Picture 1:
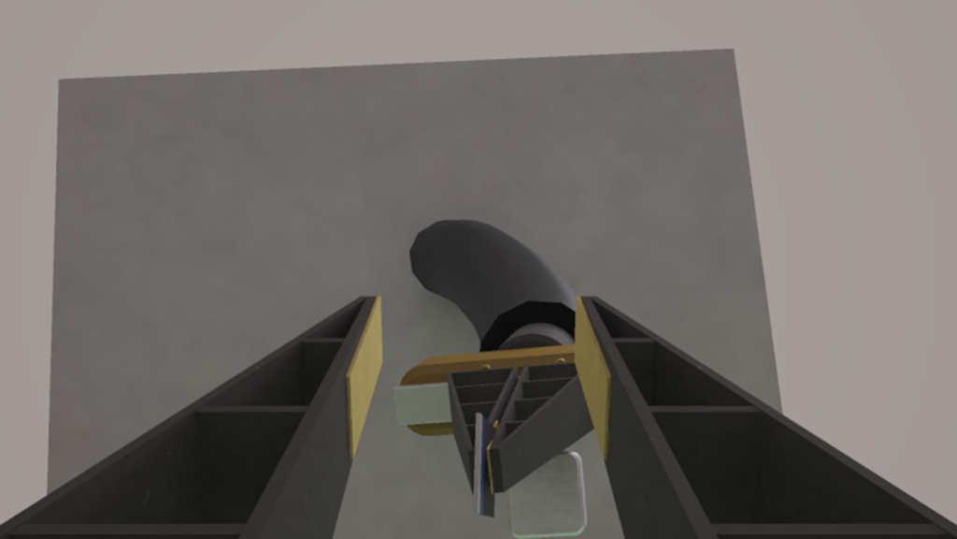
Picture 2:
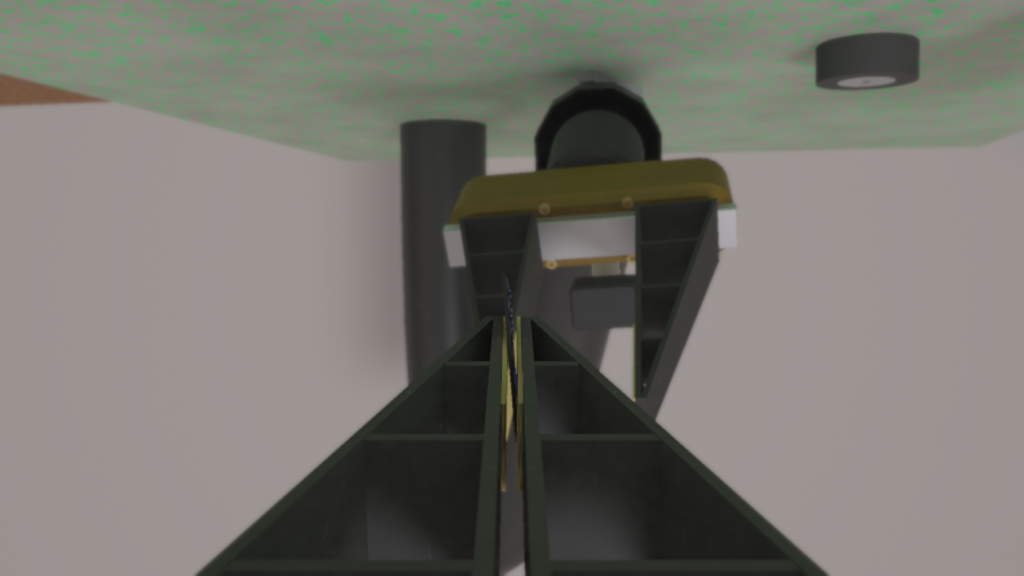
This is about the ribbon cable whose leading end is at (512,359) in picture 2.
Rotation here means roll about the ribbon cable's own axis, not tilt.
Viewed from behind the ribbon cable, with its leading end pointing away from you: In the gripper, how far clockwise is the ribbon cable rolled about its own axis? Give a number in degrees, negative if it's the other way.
-4

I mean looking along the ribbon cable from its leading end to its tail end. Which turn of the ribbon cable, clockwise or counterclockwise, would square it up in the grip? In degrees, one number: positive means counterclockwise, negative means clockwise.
+4

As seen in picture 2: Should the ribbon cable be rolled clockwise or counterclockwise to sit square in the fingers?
Clockwise

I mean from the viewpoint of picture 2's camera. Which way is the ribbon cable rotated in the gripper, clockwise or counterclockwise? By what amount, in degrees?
Counterclockwise, 4°
